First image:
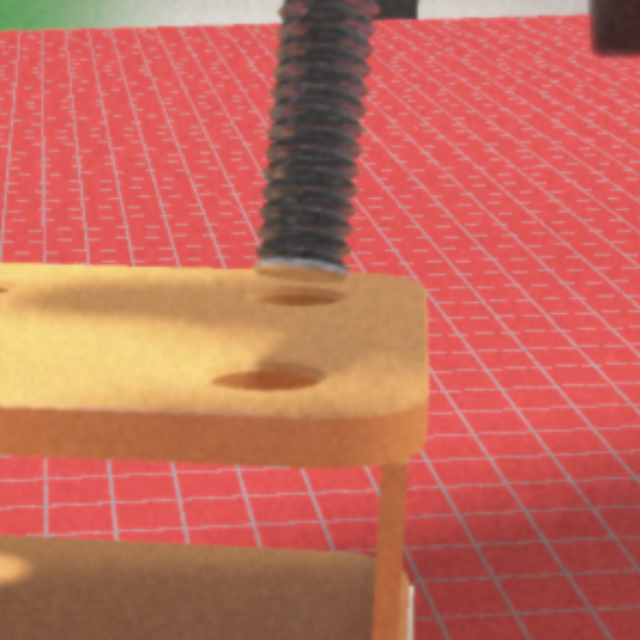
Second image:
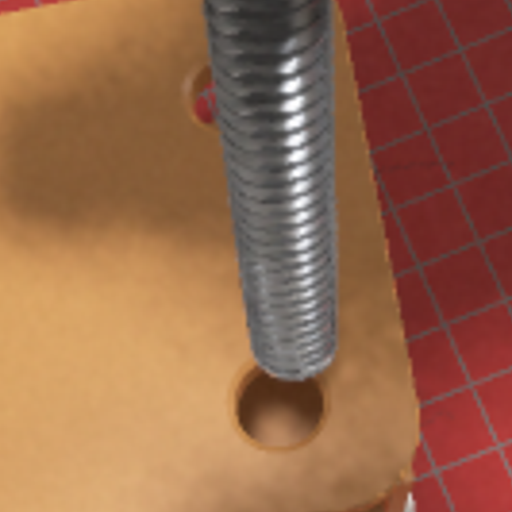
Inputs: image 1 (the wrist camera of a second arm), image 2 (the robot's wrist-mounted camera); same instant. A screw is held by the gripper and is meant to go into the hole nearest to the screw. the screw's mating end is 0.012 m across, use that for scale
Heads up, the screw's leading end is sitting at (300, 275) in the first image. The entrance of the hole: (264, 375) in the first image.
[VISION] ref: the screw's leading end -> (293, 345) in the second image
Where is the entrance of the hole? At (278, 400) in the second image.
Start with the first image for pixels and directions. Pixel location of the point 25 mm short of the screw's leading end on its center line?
(323, 62)
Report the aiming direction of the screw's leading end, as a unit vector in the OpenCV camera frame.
[-0.10, 0.99, 0.09]
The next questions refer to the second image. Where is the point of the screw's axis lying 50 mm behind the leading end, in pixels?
(271, 53)
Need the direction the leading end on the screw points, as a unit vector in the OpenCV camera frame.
[0.10, 0.54, 0.84]
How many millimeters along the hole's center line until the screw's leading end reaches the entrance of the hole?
11.2 mm
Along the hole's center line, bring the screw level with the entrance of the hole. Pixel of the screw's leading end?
(298, 366)
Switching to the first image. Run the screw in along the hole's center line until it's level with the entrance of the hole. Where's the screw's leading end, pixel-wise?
(297, 367)
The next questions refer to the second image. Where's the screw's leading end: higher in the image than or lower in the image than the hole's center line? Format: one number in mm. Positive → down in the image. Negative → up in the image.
-5.0
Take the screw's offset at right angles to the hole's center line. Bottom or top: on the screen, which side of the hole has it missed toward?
top
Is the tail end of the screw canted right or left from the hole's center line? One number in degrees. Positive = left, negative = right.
-1
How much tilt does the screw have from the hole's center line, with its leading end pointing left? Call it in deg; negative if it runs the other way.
+1
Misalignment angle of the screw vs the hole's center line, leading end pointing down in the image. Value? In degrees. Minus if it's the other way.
+18
